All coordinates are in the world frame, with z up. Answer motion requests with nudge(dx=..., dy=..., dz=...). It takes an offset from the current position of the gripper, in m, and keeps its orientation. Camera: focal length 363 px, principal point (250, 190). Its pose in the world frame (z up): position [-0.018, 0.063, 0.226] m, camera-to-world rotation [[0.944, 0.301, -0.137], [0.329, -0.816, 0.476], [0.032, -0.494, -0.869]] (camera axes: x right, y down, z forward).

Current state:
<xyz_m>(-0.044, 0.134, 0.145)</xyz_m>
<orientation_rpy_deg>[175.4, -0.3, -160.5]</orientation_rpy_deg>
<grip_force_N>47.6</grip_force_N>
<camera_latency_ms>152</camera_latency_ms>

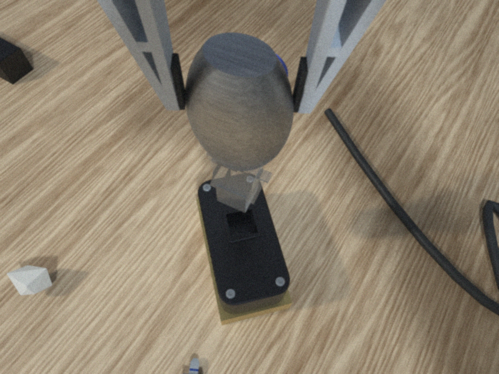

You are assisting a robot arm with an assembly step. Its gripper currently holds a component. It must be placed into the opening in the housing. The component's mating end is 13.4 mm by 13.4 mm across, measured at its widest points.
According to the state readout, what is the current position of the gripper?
(-0.044, 0.134, 0.145)

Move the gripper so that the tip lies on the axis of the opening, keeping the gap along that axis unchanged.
nudge(dx=0.002, dy=0.000, dz=0.000)

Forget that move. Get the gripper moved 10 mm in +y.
nudge(dx=0.000, dy=0.010, dz=0.000)
